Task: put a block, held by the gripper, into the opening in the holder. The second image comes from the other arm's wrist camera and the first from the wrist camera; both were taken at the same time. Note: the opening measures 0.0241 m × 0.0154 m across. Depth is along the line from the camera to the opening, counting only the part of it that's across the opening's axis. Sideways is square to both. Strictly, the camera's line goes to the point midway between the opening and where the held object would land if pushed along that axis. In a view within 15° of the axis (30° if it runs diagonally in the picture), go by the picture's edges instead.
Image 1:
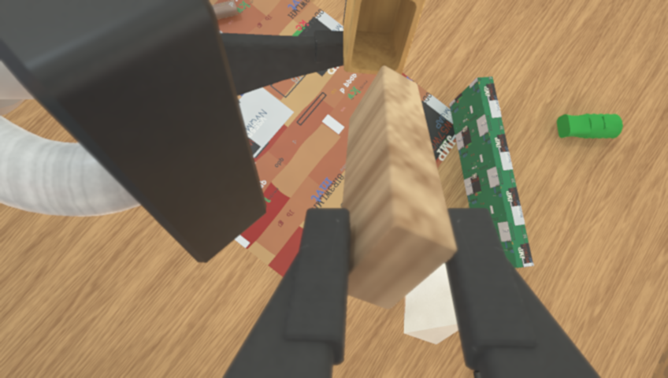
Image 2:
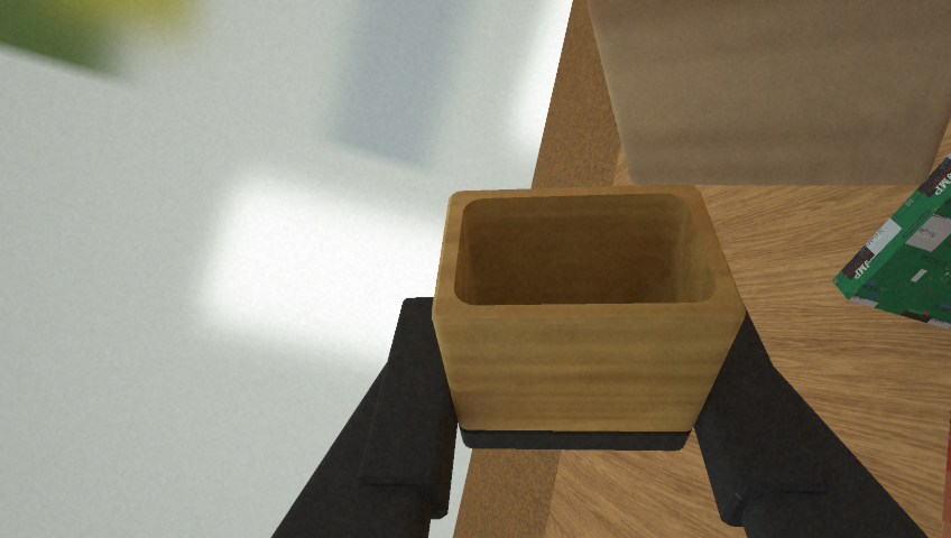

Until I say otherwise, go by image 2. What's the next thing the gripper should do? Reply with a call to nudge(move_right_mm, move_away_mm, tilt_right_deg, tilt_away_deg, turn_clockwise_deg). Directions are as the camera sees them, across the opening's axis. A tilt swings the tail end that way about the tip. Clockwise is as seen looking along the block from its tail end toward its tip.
nudge(-14.3, -7.8, 15, 11, -21)

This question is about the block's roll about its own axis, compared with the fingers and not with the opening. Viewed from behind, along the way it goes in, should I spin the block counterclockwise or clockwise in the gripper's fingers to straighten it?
counterclockwise

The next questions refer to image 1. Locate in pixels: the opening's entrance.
(381, 37)

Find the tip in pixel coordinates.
(382, 102)

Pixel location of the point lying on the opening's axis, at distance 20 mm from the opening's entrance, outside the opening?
(386, 85)

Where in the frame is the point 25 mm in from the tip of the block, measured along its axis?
(384, 146)

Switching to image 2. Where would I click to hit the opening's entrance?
(577, 244)

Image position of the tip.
(766, 133)

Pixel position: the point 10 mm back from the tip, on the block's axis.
(769, 30)

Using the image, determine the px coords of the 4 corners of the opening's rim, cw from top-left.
(464, 198), (684, 192), (722, 302), (451, 305)

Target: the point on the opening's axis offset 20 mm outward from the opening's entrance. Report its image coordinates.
(592, 46)

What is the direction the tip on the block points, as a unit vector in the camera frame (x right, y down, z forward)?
[0.37, 0.58, 0.73]

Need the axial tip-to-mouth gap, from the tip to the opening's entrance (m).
0.0101

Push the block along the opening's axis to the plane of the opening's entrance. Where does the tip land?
(734, 220)

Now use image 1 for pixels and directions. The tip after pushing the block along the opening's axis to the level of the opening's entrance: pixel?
(380, 80)

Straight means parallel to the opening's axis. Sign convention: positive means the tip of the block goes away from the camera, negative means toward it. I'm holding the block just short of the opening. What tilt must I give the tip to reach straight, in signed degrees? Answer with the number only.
-18

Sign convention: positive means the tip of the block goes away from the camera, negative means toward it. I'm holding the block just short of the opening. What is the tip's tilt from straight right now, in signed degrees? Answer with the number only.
18
